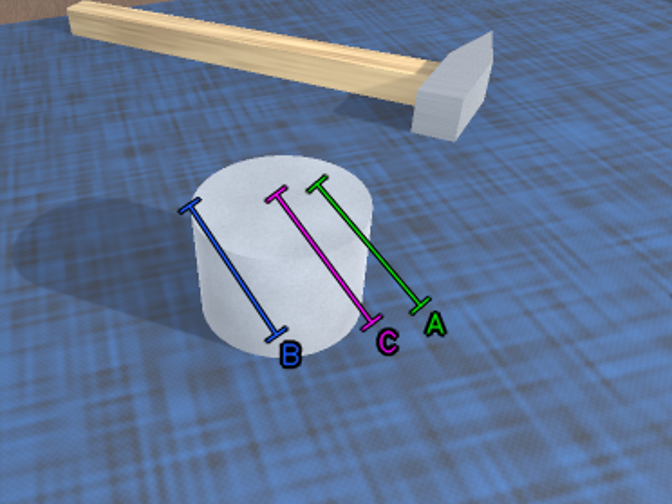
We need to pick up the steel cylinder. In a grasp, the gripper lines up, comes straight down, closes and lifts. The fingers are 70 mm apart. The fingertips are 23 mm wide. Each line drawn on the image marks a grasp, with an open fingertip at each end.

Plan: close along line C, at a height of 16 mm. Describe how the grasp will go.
It's held firmly, and lifts cleanly.
